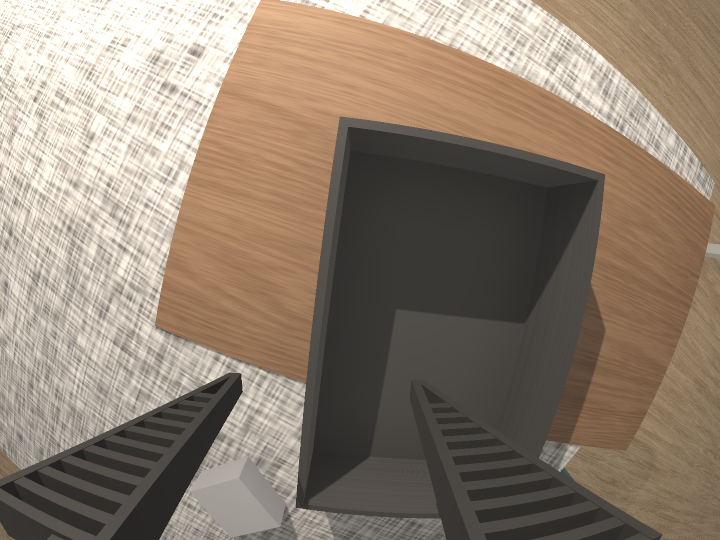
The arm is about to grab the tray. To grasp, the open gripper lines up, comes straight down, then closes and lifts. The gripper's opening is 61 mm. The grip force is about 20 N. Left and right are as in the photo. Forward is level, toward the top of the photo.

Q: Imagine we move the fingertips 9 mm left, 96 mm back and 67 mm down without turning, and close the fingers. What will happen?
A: A finger hits the tray on the way in.

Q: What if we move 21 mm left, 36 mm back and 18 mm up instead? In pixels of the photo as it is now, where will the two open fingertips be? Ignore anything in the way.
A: (190, 481) and (352, 498)

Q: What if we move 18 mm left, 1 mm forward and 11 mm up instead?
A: (185, 388) and (360, 401)

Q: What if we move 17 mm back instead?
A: (247, 421) and (408, 428)

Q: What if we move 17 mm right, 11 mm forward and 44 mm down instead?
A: (303, 322) and (433, 324)

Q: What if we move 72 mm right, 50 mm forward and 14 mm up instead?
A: (460, 246) and (619, 254)

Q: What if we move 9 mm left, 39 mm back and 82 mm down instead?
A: (273, 382) and (373, 387)

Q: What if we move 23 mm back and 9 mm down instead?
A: (254, 422) and (404, 428)

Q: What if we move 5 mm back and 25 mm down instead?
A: (259, 368) and (402, 373)
